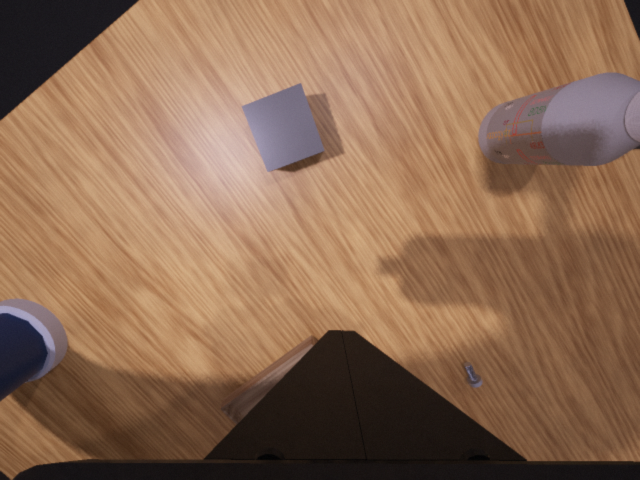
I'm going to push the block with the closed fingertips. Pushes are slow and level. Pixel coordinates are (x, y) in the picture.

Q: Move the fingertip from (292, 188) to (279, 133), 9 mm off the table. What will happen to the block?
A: It slides, and turns clockwise by about 20° (seen from above).
